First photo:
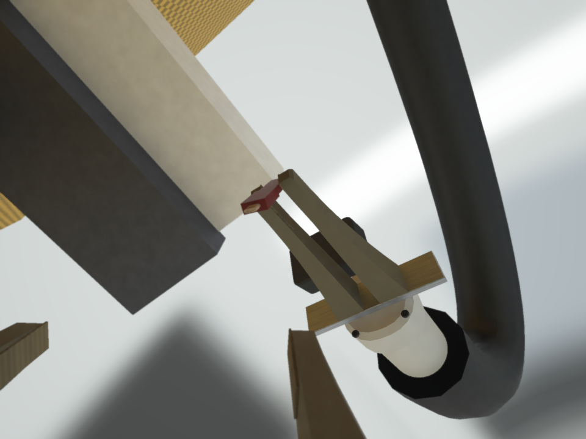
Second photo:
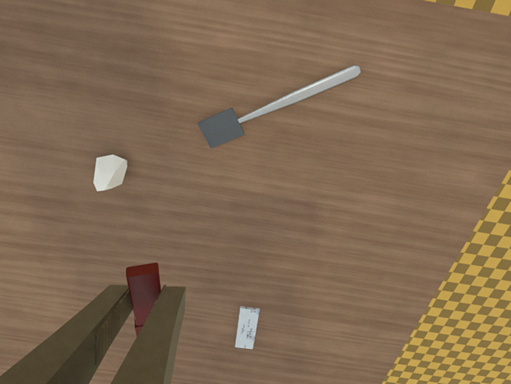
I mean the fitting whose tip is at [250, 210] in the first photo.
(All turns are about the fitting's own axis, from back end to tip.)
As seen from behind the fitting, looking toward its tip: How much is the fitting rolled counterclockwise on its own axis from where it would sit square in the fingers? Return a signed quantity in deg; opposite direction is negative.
16
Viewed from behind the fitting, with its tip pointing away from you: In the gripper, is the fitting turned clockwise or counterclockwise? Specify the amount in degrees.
16° counterclockwise
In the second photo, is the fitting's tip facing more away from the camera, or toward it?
away
